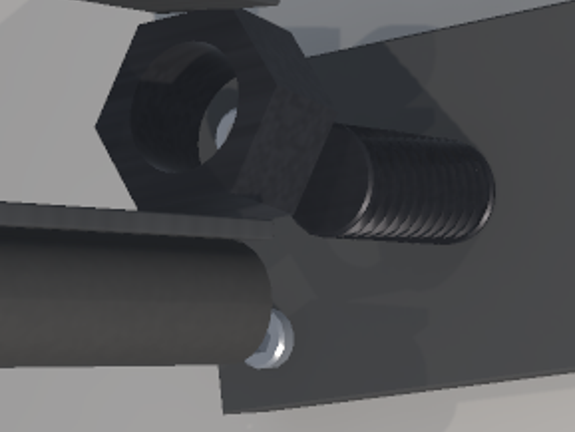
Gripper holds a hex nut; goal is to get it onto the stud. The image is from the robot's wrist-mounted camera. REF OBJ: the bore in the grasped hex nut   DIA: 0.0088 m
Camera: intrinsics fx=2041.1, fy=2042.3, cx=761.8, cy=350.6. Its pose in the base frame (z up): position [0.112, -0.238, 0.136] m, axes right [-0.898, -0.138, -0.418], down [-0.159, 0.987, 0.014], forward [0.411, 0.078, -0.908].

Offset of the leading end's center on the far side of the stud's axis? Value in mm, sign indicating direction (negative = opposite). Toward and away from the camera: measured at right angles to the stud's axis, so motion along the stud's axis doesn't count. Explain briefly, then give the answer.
Leading end at (250, 133), stud at (324, 179)
Gap along the axis ≈ 2.6 mm
Pushed straight on, it lands at (274, 136)
Its miss has a component of 54.1 px away from the camera
Scale that way ≈ 11.85 px/mm
Offset = 54.1 / 11.85 = 4.6 mm
Answer: 4.6
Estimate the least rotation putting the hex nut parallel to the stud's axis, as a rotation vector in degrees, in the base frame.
[-10, -1, 0]
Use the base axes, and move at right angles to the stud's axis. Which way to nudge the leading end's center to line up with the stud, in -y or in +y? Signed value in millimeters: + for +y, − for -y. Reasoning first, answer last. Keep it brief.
Move down in the image ≈ 2.5 mm, along [-0.03, 1.00, 0.00]
Move away from the camera ≈ -4.6 mm, along [1.00, 0.03, 0.00]
y: 2.5 × 1.0 + -4.6 × 0.03 = 2.4 mm
Answer: 2.4
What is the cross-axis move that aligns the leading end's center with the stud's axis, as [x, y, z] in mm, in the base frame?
[-4.6, 2.4, 0.0]
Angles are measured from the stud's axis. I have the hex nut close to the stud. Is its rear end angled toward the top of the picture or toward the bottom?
Top
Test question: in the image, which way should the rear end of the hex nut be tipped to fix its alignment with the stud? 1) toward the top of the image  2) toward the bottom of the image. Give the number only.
2
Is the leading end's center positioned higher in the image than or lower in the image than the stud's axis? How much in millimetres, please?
higher, 2.5 mm
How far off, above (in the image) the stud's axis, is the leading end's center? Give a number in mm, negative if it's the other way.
2.5
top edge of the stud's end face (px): (330, 123)
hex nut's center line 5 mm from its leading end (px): (201, 114)
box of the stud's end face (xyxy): [279, 123, 371, 236]
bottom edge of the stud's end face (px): (318, 235)
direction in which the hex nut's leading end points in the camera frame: [0.41, 0.16, 0.90]
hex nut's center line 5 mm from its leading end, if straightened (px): (200, 127)
